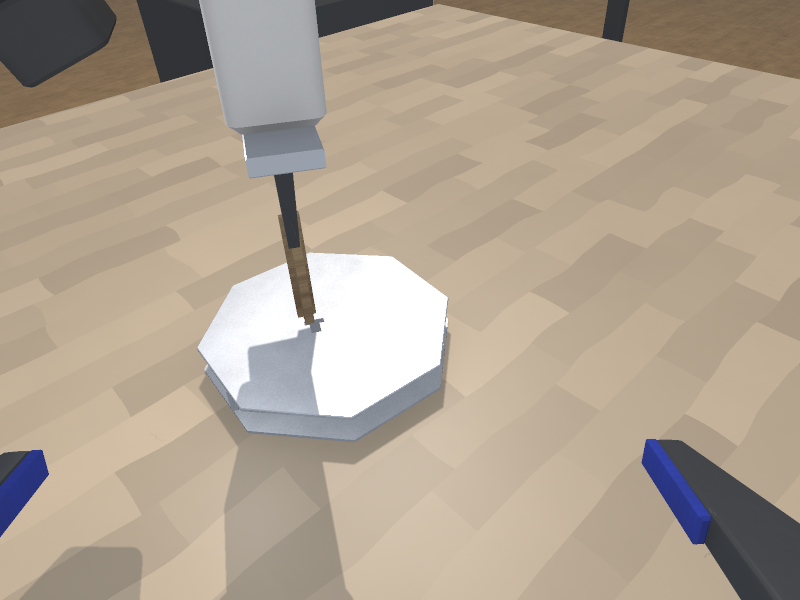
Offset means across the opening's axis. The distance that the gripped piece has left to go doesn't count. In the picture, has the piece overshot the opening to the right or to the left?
It has overshot to the left.
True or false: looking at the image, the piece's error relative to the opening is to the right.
False
